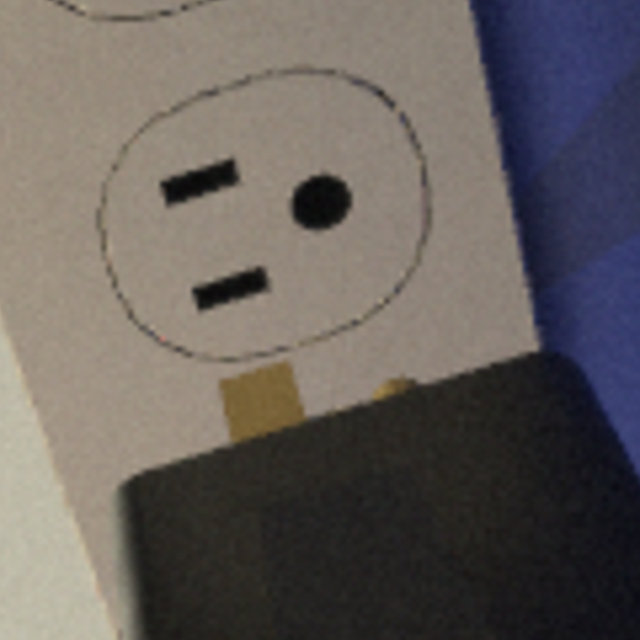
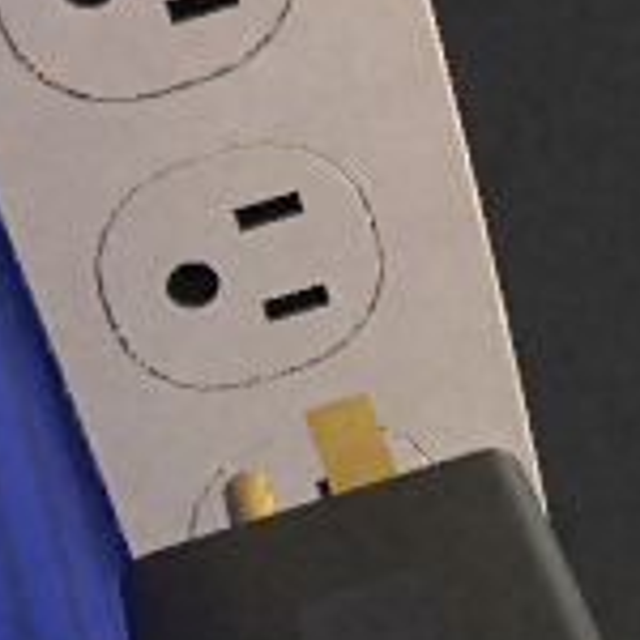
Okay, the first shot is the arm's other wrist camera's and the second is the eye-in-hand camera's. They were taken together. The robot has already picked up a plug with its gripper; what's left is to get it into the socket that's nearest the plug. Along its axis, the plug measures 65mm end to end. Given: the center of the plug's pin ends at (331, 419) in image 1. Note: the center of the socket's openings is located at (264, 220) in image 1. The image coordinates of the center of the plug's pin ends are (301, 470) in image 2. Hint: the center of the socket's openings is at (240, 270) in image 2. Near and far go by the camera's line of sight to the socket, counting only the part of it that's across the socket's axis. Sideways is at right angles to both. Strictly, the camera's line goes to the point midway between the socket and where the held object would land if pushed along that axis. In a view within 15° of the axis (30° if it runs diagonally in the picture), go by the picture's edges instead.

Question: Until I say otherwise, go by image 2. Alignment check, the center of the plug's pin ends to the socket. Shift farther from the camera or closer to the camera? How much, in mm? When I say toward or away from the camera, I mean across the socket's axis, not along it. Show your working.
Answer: Image 2: tip at (301, 470), socket at (240, 270)
Image 1: tip at (331, 419), socket at (264, 220)
Let g be the gap along the axis, d the offset away from image 2's camera, and s the offset to the right in image 2
s ≈ -0.4 mm
In image 2 it looks 20.6 mm out along the axis: 0.48 g + 0.88 d = 20.6
In image 1 it looks 18.2 mm out along the axis: 0.45 g - 0.89 d - 0.01 s = 18.2
Solving: g = 41.7 mm, d = 0.7 mm
Final answer: 0.7 mm closer
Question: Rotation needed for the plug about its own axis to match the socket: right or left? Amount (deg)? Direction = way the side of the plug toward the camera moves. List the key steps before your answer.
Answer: Across its tip, its midline runs from (223, 494) to (380, 445)
Matched to the socket, that would run from (223, 493) to (380, 446)
So it's rolled about 1° left
Final answer: 1° right
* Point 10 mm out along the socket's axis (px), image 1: (278, 264)
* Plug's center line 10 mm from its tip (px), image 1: (348, 474)
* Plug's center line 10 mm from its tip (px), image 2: (321, 531)
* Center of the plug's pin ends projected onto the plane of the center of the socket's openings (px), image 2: (239, 277)
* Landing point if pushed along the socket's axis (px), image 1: (266, 213)
